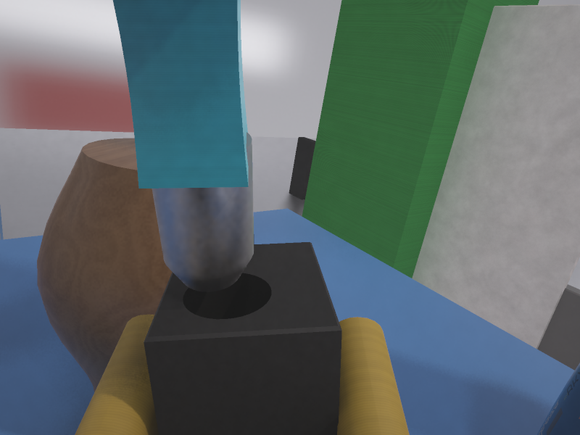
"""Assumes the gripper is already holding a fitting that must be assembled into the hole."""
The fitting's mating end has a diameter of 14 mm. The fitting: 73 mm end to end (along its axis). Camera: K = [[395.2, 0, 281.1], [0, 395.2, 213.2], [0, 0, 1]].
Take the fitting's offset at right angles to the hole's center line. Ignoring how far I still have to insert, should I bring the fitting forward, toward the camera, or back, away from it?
I should bring it forward.
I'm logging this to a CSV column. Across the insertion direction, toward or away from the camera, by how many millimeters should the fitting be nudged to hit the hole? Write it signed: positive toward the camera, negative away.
1.5
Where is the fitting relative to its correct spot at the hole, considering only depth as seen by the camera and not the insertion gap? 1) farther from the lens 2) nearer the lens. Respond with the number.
1
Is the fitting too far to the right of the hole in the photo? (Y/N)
N
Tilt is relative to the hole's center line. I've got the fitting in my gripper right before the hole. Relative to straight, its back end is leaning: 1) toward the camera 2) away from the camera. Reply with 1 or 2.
1
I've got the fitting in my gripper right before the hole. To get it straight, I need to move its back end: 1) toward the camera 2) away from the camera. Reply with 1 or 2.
2
